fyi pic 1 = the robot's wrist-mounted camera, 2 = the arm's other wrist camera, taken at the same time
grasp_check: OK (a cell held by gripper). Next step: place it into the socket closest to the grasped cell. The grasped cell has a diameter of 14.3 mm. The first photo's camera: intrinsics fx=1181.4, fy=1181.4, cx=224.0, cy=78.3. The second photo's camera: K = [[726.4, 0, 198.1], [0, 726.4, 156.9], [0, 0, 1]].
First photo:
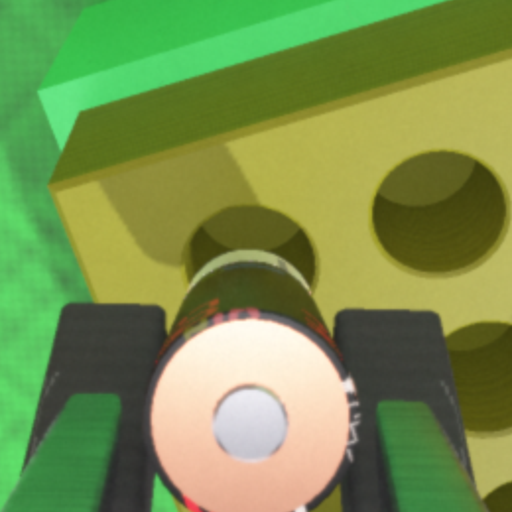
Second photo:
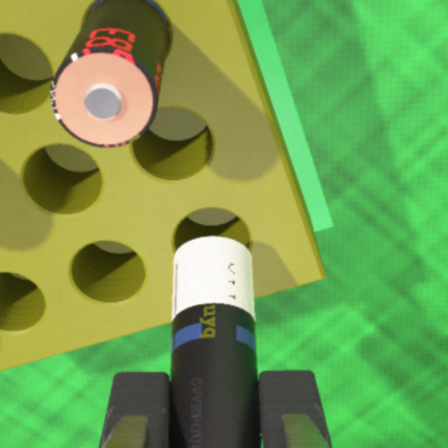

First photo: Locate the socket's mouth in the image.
[250, 267]
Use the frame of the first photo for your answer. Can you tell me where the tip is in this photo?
[248, 316]
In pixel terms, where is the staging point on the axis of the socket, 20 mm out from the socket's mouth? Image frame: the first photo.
[248, 362]
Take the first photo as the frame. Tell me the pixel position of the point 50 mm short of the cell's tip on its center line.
[250, 419]
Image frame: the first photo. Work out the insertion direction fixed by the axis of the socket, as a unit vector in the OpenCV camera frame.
[0.03, -0.31, 0.95]
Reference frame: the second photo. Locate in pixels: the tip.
[212, 258]
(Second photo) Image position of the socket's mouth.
[212, 242]
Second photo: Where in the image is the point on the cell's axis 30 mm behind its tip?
[214, 417]
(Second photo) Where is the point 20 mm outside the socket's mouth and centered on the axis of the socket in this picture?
[213, 305]
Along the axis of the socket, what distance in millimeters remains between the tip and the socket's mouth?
8.1 mm
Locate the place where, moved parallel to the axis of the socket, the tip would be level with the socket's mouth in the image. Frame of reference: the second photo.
[212, 235]
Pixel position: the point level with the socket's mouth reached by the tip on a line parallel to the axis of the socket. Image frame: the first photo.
[249, 280]
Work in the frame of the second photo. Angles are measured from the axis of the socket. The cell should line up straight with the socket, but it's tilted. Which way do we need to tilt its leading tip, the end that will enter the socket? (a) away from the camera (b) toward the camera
a
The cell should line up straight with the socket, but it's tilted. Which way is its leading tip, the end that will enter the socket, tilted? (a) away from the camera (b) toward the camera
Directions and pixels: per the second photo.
b
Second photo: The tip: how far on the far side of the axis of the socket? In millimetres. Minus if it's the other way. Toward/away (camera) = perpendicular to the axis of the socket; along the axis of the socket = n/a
-1.7
